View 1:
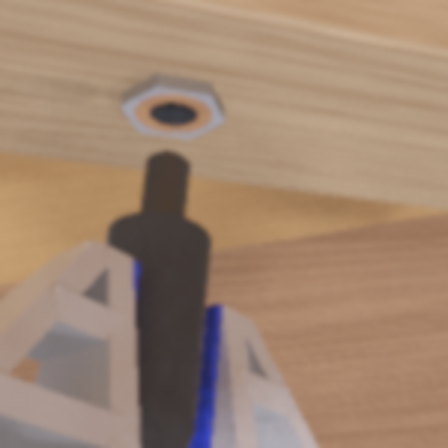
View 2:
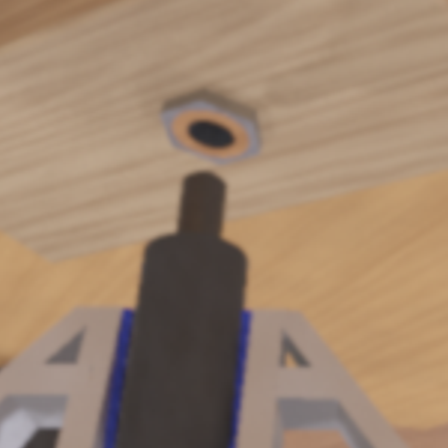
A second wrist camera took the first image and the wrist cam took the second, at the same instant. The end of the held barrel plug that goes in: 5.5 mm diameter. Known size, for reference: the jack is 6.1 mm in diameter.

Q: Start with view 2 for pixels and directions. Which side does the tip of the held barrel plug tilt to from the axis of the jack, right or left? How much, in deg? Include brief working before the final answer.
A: Tip at (205, 178)
30 mm back along its center line: (179, 412)
If it were straight, that would be at (147, 410)
The difference has a component of 31.2 px right
At about 9.54 px/mm, that's 31.2 / 9.54 = 3.3 mm
Its tail end leans asin(3.3 / 30) = 6° that way, so its tip points left
So: left, 6 degrees
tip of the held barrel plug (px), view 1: (169, 158)
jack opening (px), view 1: (173, 114)
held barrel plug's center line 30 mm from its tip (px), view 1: (142, 389)
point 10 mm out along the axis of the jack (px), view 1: (172, 185)
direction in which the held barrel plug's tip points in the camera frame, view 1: [-0.01, -0.89, 0.46]
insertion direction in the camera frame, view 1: [-0.07, -0.93, 0.37]
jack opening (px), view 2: (210, 134)
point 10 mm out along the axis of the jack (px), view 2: (193, 202)
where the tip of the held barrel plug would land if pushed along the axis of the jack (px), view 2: (216, 135)
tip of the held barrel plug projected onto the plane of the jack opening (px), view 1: (170, 112)
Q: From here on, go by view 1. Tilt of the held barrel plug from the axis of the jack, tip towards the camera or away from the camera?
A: away
